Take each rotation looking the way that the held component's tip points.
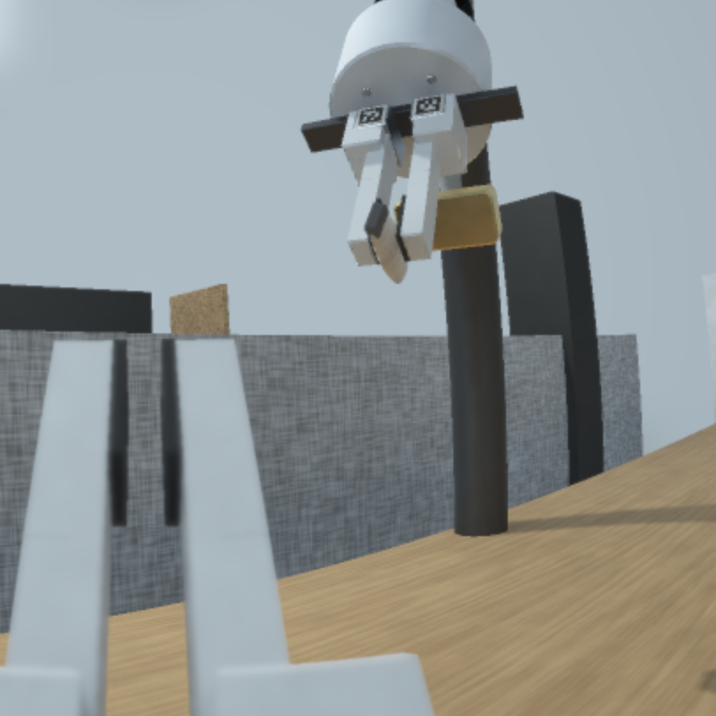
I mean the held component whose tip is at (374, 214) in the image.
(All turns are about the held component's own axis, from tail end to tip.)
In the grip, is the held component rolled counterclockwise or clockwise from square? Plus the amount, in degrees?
counterclockwise, 20°
